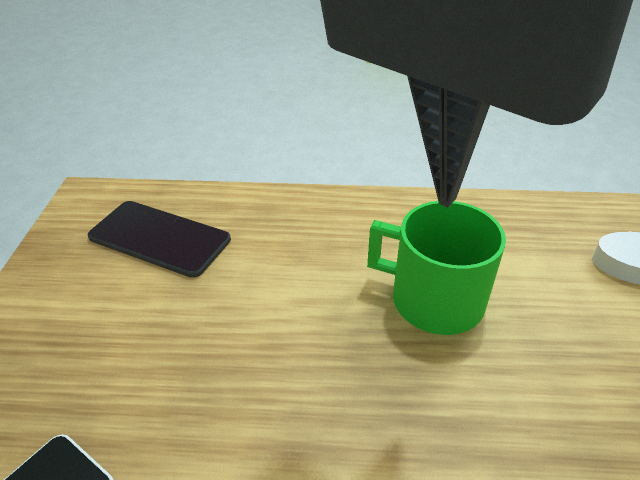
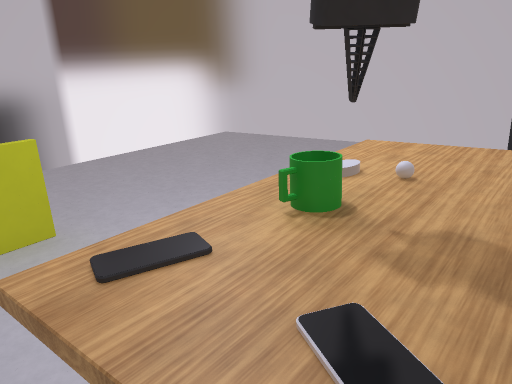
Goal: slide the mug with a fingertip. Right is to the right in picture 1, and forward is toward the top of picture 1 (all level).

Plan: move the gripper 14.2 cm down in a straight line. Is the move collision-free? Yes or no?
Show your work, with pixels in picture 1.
Path of the gripper's tip: (447, 201) to (420, 340)
Height above the table: 17.5 cm to 3.3 cm
Nothing is in the way.
Answer: Yes
